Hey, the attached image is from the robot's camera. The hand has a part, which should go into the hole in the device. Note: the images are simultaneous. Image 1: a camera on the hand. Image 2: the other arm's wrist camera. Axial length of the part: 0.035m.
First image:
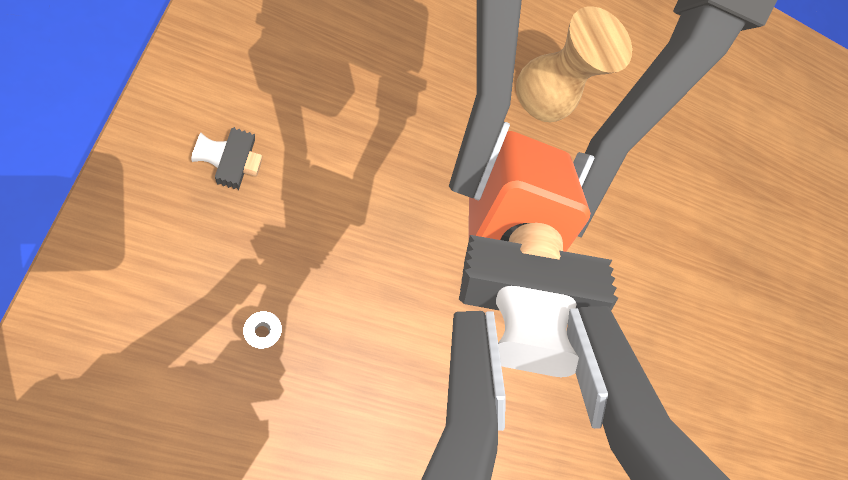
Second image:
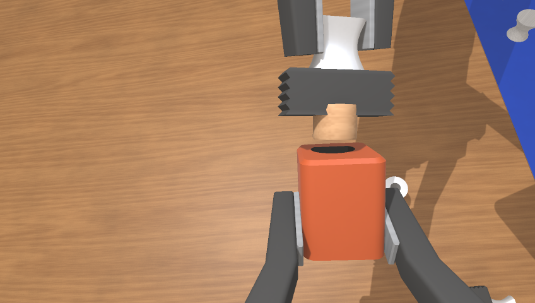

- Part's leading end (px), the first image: (535, 241)
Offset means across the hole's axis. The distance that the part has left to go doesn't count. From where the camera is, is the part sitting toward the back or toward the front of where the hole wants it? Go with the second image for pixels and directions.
front
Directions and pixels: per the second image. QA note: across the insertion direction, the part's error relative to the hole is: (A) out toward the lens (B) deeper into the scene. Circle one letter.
A
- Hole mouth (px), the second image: (332, 148)
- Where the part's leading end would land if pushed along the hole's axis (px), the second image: (334, 151)
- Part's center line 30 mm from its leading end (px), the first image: (535, 340)
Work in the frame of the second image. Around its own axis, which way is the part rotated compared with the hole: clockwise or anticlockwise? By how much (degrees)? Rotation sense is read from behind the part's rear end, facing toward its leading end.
Anticlockwise, 14°
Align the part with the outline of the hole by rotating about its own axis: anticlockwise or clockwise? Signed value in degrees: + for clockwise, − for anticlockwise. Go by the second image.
+14
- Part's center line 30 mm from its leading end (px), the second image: (336, 38)
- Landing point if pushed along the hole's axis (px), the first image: (533, 232)
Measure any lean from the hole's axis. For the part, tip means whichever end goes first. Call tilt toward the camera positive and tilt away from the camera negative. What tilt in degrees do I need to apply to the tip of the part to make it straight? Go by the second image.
-8°
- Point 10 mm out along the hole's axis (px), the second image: (332, 117)
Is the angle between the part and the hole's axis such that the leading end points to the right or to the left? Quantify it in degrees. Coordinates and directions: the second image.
Left, 1°
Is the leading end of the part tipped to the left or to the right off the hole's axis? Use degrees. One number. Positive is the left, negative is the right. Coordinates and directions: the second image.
+1
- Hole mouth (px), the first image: (526, 244)
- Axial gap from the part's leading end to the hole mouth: 3.7 mm
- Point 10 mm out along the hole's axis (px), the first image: (529, 269)
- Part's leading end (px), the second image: (334, 139)
